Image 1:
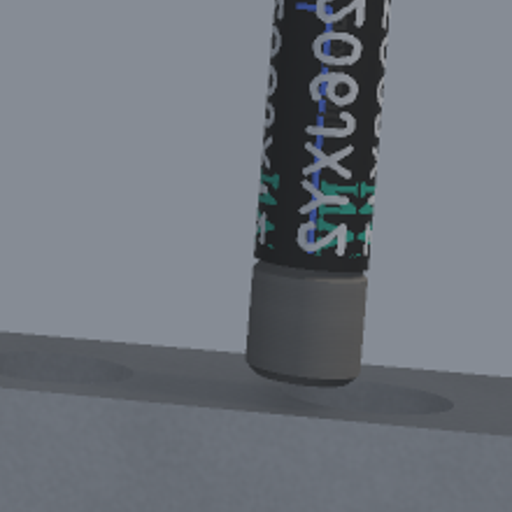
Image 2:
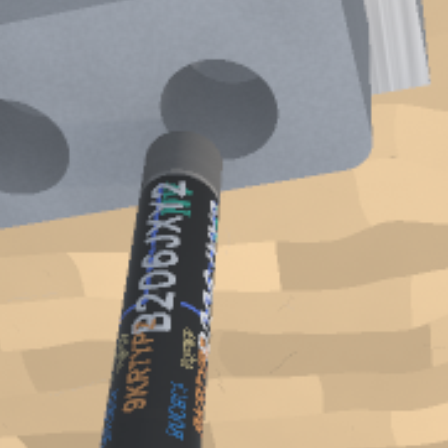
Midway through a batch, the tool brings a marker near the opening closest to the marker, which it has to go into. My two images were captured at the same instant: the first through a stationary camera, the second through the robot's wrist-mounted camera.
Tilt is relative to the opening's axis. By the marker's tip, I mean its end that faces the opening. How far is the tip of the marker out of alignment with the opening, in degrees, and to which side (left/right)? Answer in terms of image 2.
2 degrees, left
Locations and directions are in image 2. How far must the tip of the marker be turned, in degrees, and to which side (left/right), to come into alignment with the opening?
2 degrees, right
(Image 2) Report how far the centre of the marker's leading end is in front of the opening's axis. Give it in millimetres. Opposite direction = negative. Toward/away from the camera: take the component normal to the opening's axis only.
-7.6
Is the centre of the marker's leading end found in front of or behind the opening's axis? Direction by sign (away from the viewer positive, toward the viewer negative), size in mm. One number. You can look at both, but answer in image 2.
7.6
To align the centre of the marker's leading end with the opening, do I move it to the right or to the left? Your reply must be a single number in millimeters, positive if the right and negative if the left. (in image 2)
3.9
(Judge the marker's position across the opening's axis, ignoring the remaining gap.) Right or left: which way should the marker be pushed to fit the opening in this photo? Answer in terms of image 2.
It should be pushed to the right.
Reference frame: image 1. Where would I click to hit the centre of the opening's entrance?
(367, 396)
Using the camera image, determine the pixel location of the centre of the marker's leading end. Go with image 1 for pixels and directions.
(301, 376)
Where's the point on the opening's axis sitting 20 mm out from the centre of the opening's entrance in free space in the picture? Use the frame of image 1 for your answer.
(376, 198)
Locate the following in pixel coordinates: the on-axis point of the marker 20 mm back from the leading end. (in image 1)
(318, 175)
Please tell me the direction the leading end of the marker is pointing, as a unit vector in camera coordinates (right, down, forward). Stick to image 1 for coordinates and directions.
[-0.08, 1.00, 0.00]
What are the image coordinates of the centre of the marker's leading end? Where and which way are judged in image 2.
(184, 158)
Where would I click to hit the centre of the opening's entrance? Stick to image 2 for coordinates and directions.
(219, 111)
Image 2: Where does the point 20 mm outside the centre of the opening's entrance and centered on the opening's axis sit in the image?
(207, 195)
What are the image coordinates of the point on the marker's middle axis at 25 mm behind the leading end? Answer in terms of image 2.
(171, 270)
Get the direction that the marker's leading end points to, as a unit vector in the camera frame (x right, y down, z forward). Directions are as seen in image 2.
[-0.03, -0.70, 0.72]
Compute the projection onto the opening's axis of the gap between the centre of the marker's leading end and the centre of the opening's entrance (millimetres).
2.3
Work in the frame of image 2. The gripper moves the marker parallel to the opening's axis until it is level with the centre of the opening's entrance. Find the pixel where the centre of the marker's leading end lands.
(186, 149)
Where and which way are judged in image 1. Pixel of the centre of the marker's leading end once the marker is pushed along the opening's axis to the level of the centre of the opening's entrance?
(300, 400)
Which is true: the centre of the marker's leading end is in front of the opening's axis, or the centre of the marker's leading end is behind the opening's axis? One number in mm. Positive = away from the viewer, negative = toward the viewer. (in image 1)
-5.6
